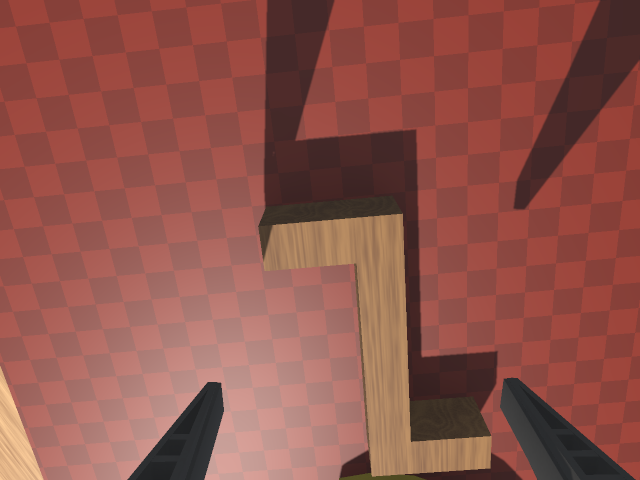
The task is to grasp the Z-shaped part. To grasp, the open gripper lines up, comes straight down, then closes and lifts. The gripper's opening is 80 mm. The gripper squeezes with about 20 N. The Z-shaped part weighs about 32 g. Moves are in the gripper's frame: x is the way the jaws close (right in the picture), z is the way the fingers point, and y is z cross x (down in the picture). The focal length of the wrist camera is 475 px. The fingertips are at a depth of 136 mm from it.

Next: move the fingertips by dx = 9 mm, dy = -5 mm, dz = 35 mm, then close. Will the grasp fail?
No
